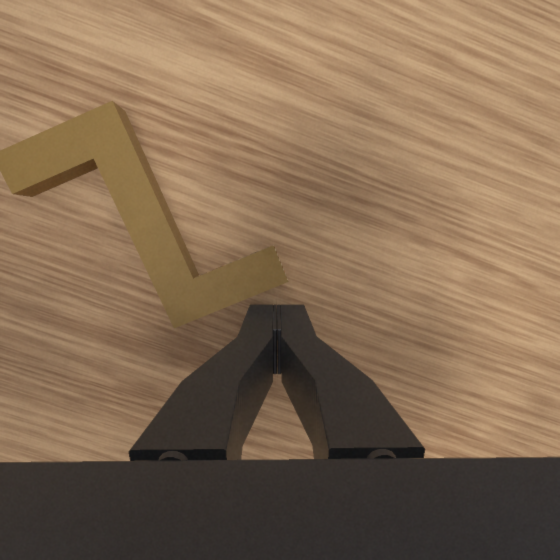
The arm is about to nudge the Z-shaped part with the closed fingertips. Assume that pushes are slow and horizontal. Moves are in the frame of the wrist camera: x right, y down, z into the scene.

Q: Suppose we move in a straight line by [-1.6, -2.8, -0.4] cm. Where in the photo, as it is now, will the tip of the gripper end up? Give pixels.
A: [237, 256]

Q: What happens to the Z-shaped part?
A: It slides, and turns counterclockwise by about 10° (seen from above).

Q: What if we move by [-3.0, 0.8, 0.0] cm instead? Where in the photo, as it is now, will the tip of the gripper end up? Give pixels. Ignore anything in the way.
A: [203, 344]

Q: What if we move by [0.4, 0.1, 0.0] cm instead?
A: [286, 326]
